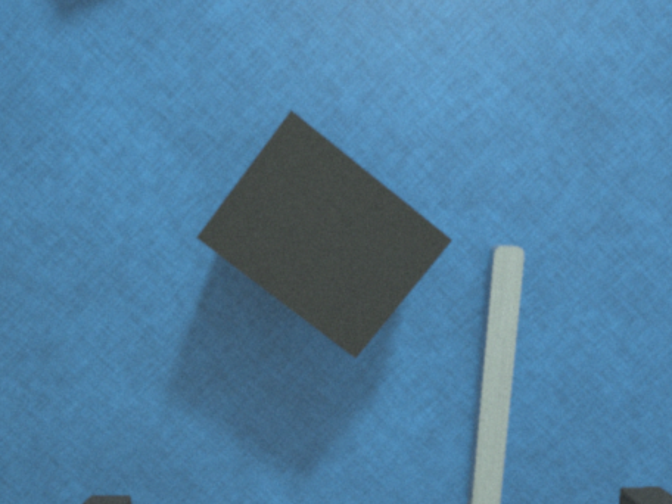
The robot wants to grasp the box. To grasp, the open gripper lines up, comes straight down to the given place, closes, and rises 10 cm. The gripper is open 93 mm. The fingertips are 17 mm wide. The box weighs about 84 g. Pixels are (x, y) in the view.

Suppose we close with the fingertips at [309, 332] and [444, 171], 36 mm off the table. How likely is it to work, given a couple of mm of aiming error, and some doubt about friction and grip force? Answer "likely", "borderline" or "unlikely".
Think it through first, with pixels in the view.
Way in: clear.
The fingers overlap it by 35 mm from their tips.
Width at the pads: 63 mm
Once gripped, the pads press on it about 5° from head-on.
Weight: about 84 g
Center of mass: [323, 232], 24 mm horizontally from the middle of where it's gripped
The pads can hold that.
Answer: likely
